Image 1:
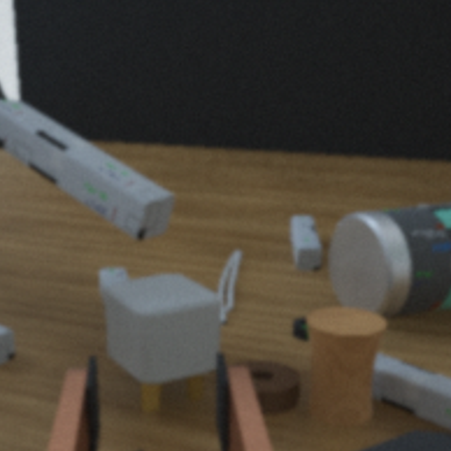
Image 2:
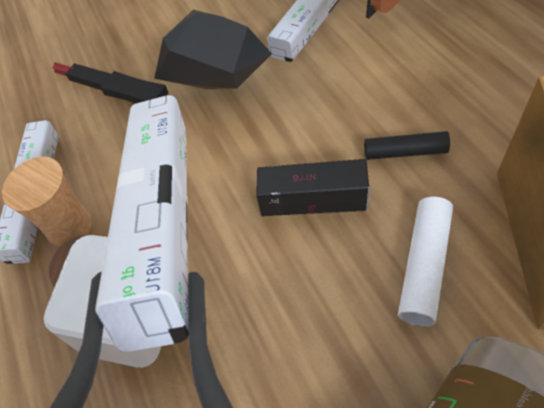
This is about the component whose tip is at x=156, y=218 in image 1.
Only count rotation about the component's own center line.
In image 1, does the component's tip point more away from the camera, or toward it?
toward
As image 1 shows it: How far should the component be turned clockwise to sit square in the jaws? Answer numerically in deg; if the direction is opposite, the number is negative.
-16
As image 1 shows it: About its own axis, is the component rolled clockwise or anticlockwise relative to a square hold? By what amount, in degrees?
16 deg clockwise
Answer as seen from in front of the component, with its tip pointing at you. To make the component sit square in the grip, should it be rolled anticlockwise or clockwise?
anticlockwise
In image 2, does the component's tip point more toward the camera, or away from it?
away
